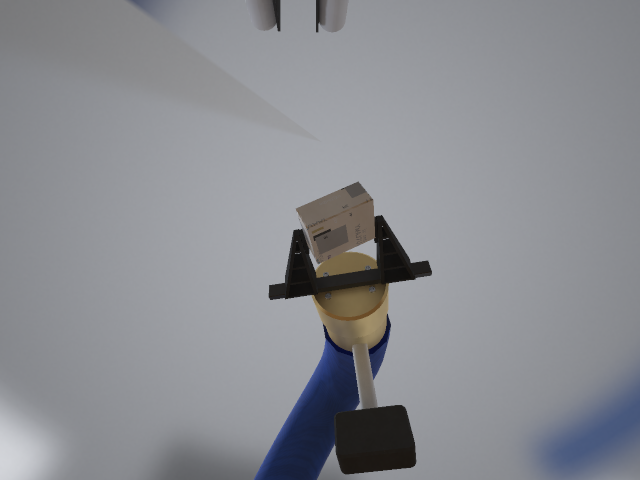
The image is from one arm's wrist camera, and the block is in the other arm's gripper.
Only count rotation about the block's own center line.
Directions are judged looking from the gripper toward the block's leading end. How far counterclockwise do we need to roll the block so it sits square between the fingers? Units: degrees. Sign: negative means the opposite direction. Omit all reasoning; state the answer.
19
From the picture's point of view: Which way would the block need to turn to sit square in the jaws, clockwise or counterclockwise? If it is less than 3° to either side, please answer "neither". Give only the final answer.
Clockwise
